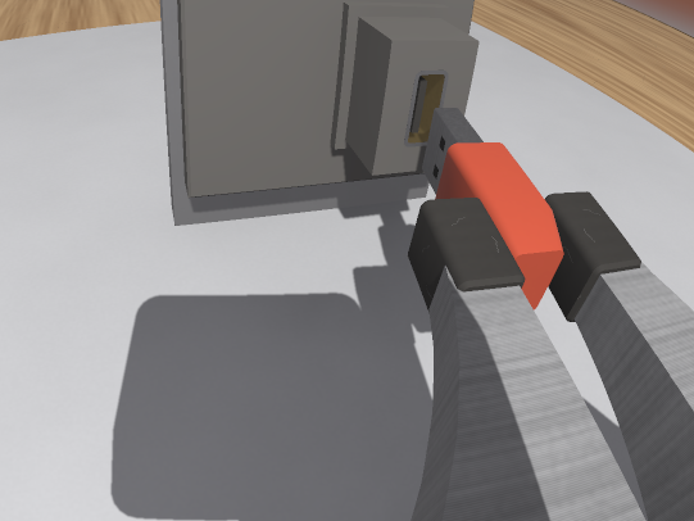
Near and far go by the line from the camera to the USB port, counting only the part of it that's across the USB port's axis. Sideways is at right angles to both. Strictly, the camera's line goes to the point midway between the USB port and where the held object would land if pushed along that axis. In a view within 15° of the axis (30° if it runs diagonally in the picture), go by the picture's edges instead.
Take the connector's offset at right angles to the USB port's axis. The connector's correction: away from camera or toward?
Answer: Toward the camera.
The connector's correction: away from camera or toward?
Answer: Toward the camera.
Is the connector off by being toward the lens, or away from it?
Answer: Away from the lens, 3.9 mm.
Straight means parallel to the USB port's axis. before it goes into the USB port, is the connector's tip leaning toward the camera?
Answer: no
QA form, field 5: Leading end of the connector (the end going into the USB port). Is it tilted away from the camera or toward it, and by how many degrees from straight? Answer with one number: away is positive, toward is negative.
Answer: 5°
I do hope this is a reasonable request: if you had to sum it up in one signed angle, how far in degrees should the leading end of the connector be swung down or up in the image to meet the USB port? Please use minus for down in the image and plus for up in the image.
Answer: -8°
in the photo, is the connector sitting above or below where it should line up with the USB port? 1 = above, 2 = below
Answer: 2
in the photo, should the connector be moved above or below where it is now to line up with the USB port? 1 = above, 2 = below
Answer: 1
